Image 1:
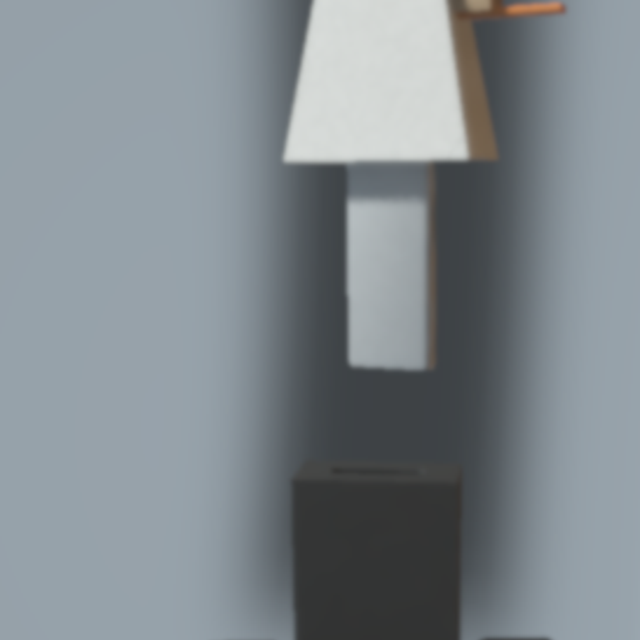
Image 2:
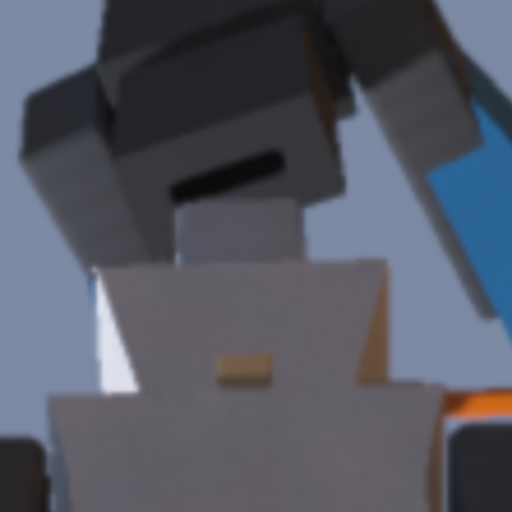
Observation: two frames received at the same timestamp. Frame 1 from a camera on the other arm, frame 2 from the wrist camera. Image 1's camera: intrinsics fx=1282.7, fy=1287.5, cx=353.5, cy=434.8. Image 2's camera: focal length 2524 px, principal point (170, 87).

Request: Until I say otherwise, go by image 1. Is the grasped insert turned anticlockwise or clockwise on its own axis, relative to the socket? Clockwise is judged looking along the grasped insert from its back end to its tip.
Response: clockwise

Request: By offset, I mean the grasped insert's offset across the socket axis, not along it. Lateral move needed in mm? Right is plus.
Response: -1.3 mm

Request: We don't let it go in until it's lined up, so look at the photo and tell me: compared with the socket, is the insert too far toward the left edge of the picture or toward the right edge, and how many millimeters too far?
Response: Toward the right edge, 1.3 mm

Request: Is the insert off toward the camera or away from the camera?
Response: away from the camera

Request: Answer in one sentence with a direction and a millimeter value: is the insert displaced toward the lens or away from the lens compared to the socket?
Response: It is displaced 0.9 mm away from the lens.

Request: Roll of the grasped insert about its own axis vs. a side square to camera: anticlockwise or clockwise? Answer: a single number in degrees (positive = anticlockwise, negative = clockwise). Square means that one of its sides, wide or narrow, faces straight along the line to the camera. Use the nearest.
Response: -24
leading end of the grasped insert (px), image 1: (391, 366)
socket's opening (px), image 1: (378, 471)
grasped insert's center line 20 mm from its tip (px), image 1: (390, 148)
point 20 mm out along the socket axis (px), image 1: (377, 258)
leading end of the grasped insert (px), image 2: (240, 210)
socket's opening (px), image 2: (228, 177)
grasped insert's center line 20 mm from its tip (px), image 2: (243, 329)
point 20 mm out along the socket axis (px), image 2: (230, 285)
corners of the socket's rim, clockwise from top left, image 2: (167, 185), (281, 147), (290, 170), (176, 208)
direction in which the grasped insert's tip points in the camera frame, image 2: [0.02, -0.32, 0.95]
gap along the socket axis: 9.9 mm
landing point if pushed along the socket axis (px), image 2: (239, 160)
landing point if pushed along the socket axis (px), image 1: (391, 469)
